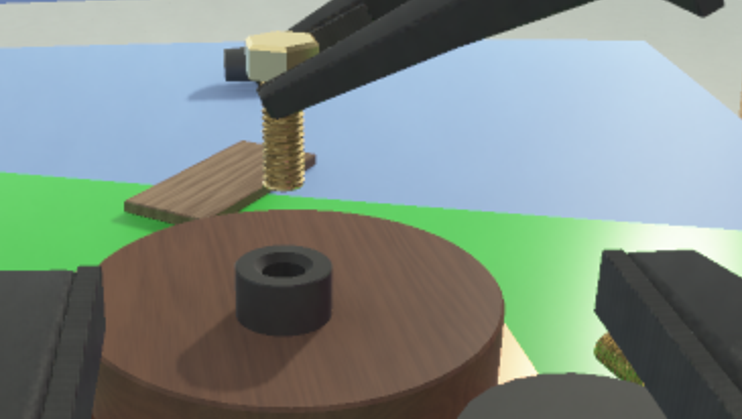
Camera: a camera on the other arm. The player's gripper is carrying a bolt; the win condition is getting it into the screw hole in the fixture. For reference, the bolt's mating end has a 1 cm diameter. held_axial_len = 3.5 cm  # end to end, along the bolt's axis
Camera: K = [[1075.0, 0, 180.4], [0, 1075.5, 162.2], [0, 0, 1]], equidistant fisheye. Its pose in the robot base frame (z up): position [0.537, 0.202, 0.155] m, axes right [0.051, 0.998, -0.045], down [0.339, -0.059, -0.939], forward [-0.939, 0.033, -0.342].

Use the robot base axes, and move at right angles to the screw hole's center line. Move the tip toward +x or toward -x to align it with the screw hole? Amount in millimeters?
-x, 3.3 mm

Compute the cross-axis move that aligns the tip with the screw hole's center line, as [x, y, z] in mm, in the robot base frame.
[-3.3, 0.2, 0.0]

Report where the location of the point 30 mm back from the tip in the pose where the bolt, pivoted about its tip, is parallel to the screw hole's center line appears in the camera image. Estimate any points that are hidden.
[281, 59]

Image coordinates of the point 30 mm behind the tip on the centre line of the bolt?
[281, 59]

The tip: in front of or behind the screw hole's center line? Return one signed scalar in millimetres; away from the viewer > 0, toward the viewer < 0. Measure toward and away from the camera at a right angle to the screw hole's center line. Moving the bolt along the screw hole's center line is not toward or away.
-3.3

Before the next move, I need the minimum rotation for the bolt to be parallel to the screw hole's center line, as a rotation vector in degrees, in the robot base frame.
[0, 0, 0]

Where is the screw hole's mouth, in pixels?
[283, 264]

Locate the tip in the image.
[283, 184]

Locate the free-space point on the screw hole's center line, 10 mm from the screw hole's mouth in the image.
[283, 226]

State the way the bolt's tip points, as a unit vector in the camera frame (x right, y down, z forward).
[0.04, 0.94, 0.34]

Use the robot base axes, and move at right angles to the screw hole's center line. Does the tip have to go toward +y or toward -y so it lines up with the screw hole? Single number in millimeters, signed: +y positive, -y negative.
0.2

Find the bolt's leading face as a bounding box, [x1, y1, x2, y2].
[263, 177, 304, 192]

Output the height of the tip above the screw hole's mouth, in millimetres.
22.2 mm
